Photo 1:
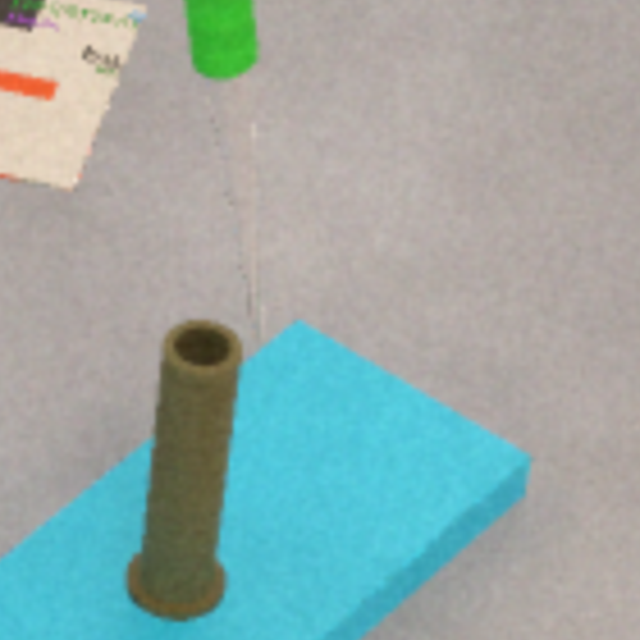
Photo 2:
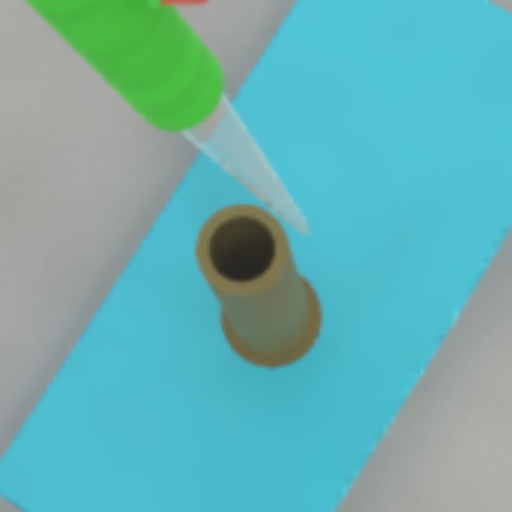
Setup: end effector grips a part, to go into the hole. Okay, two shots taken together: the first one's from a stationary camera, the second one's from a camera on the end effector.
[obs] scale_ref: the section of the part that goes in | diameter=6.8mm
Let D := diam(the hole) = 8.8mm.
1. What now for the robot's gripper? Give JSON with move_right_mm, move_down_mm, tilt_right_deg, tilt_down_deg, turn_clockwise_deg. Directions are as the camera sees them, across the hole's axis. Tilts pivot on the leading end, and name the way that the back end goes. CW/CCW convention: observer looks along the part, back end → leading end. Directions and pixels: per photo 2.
{"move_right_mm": -8.3, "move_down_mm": 1.9, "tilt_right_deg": 11, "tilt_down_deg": 5, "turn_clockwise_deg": 0}
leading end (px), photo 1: (258, 336)
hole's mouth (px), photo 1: (202, 346)
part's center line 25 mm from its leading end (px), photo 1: (242, 199)
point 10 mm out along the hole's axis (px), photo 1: (208, 297)
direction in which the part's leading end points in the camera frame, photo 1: [0.15, 0.70, 0.70]
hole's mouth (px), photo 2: (241, 249)
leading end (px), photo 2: (304, 229)
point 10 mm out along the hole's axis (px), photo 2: (234, 231)
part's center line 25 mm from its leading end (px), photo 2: (248, 165)
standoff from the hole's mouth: 1 mm
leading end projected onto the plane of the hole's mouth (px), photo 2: (305, 231)
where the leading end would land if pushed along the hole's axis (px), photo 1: (257, 344)
